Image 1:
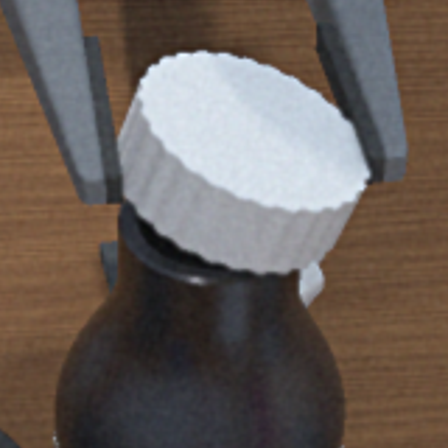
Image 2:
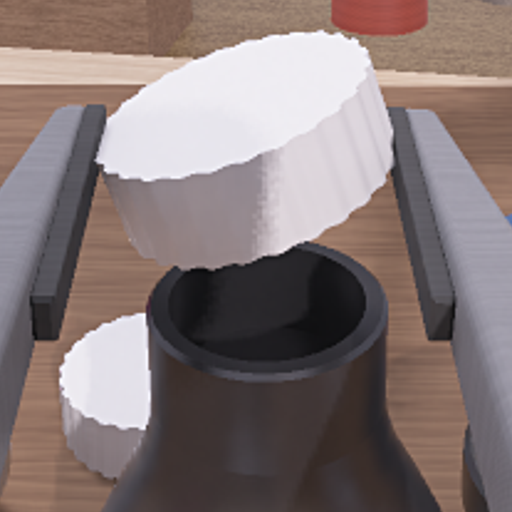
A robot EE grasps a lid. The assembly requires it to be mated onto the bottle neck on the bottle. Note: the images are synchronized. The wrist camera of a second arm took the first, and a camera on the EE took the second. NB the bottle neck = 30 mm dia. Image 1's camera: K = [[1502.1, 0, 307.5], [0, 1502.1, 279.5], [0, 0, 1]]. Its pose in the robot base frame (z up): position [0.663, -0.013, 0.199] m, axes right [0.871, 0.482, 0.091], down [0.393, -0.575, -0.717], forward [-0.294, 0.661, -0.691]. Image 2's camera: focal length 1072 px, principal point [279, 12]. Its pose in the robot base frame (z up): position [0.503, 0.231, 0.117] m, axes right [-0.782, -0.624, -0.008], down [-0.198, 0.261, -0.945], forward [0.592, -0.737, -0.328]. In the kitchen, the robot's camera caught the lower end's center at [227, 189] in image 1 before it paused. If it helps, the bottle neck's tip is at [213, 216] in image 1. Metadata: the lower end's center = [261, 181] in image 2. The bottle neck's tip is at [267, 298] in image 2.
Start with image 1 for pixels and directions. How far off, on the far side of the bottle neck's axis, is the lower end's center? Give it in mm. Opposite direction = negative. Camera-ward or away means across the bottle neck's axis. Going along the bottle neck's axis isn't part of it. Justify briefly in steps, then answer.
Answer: Image 1: lower end at [227, 189], bottle neck at [213, 216]
Image 2: lower end at [261, 181], bottle neck at [267, 298]
Let g be the gap along the axis, d the offset away from image 1's camera, and s the offset to the right in image 1
s ≈ 2.0 mm
In image 1 it looks 4.1 mm out along the axis: 0.75 g + 0.66 d = 4.1
In image 2 it looks 14.4 mm out along the axis: 0.83 g - 0.55 d + 0.11 s = 14.4
Solving: g = 12.1 mm, d = -7.5 mm
Answer: -7.5
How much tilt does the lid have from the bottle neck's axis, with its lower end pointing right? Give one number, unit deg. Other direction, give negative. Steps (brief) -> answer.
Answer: Lower end at [227, 189]
10 mm back along its center line: [251, 138]
If it were straight, that would be at [231, 137]
The difference has a component of 20.5 px right
At about 6.89 px/mm, that's 20.5 / 6.89 = 3.0 mm
Its rear end leans asin(3.0 / 10) = 17° that way, so its lower end points left
Answer: -17
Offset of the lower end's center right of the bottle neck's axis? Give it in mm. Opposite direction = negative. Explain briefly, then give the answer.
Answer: Lower end at [227, 189], bottle neck at [213, 216]
Gap along the axis ≈ 12.1 mm
Pushed straight on, it lands at [223, 249]
Its miss has a component of 12.5 px right
Scale that way ≈ 6.38 px/mm
Offset = 12.5 / 6.38 = 2.0 mm
Answer: 2.0
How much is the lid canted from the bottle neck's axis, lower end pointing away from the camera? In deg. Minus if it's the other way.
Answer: -4
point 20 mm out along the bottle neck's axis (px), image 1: [219, 116]
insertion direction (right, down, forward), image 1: [-0.09, 0.72, 0.69]
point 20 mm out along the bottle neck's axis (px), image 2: [265, 152]
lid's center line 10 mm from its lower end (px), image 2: [235, 112]
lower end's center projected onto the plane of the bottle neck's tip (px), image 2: [262, 264]
